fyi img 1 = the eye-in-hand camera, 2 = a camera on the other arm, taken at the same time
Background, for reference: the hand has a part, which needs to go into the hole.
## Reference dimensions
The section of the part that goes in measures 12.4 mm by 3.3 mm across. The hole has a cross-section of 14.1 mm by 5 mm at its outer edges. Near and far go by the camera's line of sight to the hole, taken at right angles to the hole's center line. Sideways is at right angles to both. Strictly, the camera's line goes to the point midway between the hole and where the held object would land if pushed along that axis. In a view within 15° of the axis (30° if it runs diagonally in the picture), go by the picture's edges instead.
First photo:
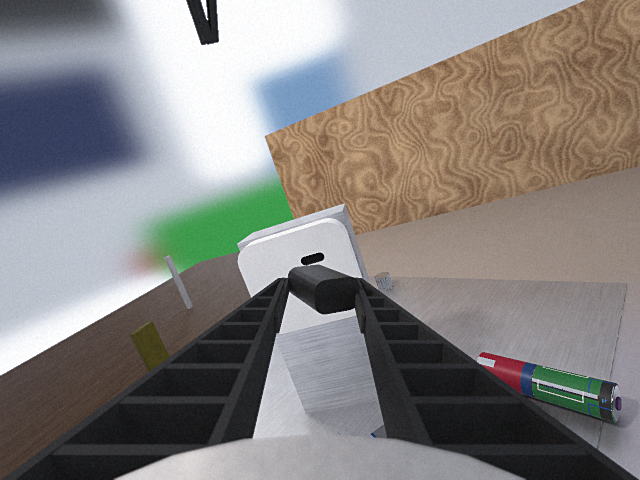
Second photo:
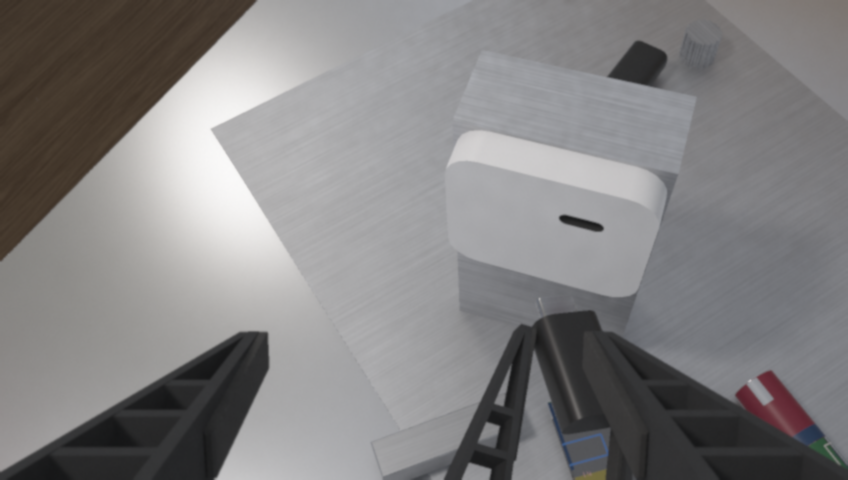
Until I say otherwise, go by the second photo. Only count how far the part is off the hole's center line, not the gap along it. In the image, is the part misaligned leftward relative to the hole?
Yes
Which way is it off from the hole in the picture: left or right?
Left
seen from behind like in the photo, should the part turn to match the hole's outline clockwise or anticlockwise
anticlockwise
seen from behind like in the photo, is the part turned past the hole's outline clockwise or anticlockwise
clockwise
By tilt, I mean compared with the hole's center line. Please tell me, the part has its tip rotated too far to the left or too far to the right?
Too far to the left.
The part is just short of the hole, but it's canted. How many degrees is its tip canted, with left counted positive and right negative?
+33°
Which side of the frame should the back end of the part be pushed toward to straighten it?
Left
